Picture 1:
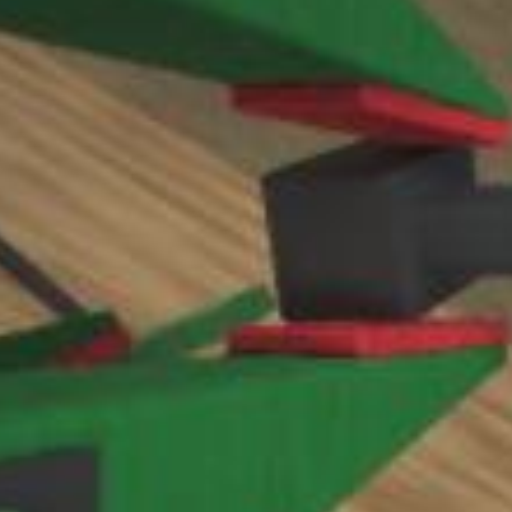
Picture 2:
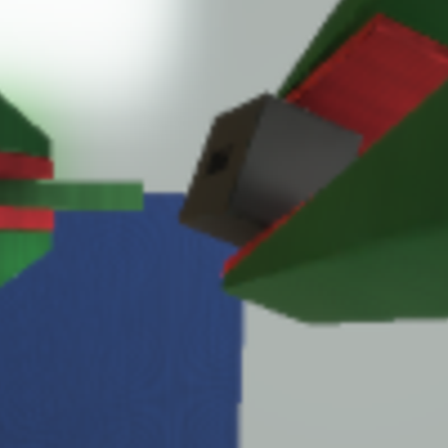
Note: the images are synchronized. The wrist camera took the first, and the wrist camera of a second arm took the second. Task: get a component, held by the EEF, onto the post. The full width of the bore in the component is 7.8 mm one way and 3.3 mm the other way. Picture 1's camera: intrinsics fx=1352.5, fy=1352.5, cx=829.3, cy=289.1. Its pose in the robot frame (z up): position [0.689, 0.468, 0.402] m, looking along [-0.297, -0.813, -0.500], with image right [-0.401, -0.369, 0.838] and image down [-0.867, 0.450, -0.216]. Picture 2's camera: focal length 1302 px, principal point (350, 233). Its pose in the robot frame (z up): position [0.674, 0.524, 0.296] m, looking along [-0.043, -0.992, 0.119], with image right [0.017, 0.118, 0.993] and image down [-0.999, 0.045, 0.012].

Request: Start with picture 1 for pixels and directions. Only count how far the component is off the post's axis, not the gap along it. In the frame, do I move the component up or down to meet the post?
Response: down

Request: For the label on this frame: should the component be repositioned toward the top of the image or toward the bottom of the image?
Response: Bottom

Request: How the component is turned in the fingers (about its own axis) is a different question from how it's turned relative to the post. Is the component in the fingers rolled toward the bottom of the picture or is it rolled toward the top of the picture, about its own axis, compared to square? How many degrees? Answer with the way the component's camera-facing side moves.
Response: 16° down

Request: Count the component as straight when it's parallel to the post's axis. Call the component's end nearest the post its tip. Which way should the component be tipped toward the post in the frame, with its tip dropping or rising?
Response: dropping

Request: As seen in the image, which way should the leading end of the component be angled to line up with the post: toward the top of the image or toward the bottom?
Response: bottom

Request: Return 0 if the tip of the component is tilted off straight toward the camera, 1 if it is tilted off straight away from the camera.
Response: 0

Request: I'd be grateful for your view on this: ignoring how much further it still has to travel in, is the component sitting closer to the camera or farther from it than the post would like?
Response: farther

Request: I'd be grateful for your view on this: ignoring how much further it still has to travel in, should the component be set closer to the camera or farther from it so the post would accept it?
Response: closer
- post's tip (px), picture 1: (250, 308)
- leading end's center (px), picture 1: (321, 227)
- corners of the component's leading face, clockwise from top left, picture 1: (257, 174), (359, 138), (376, 273), (279, 327)
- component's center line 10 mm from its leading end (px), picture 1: (420, 228)
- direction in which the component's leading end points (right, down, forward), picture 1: [-0.99, -0.02, 0.16]
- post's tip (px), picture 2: (135, 196)
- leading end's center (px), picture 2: (219, 159)
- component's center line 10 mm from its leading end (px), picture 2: (298, 193)
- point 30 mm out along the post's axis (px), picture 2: (393, 199)
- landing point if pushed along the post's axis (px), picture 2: (131, 158)
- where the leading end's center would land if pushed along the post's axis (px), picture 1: (240, 262)
